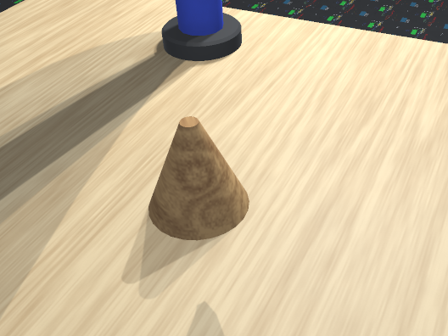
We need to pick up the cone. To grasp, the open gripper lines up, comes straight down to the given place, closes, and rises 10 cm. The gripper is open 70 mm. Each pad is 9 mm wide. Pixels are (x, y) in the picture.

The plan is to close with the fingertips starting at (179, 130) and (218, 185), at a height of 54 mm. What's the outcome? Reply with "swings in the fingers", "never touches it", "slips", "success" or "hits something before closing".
success
